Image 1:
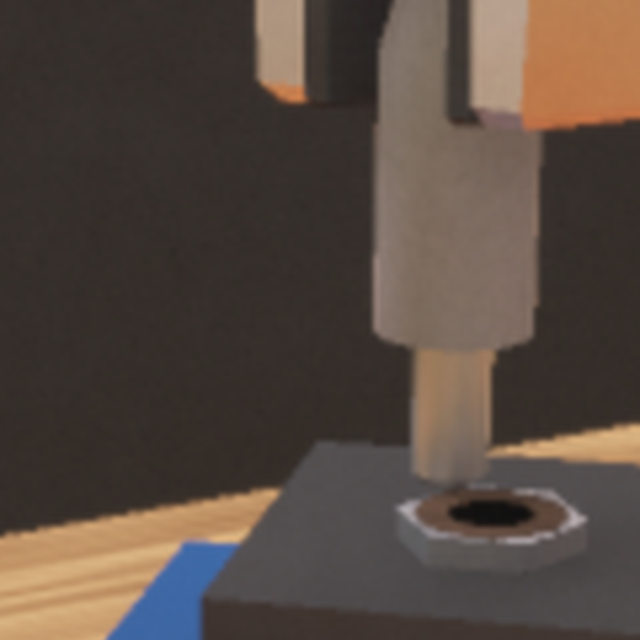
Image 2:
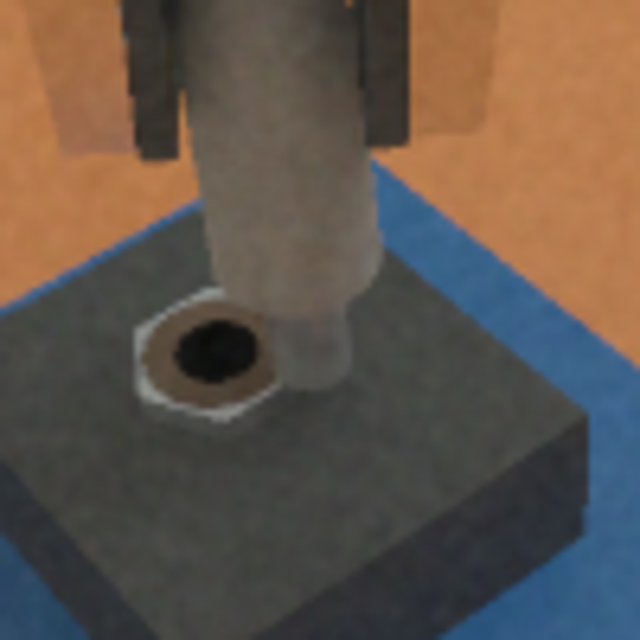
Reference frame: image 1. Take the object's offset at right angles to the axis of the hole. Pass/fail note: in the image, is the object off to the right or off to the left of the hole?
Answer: Off to the left

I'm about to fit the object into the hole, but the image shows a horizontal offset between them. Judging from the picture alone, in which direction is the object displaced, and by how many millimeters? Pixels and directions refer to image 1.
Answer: Left, 3.0 mm.

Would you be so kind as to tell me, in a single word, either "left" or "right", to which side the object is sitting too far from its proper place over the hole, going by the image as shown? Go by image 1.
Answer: left

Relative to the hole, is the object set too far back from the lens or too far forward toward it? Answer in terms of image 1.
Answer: Too far back from the lens, 6.6 mm.

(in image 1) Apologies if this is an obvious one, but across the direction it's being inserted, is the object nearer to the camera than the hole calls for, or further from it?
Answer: further
